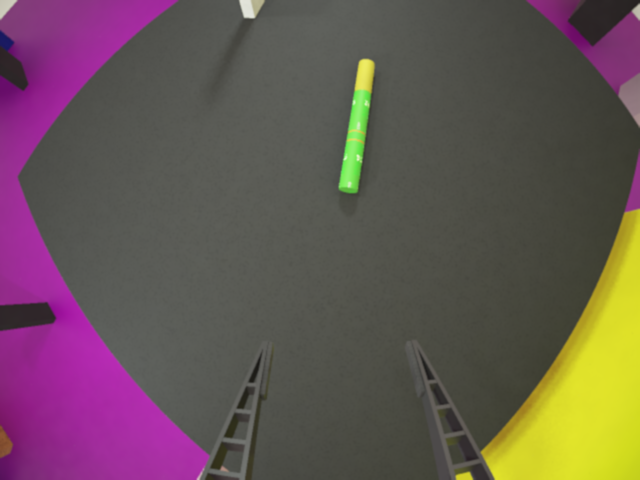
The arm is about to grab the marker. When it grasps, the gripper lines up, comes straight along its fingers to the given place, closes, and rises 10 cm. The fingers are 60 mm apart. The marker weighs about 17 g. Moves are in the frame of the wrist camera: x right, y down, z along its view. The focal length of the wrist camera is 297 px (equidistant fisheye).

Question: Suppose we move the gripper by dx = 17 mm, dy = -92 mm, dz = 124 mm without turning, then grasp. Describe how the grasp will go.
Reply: It's held firmly, and lifts cleanly.
